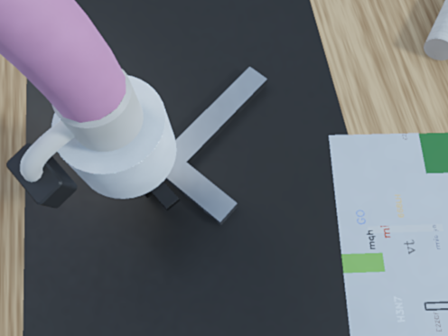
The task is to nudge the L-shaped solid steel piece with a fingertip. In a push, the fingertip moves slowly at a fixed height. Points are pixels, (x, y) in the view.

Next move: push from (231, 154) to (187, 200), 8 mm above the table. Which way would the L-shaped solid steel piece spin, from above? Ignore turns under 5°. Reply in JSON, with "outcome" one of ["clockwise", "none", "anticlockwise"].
{"outcome": "clockwise"}
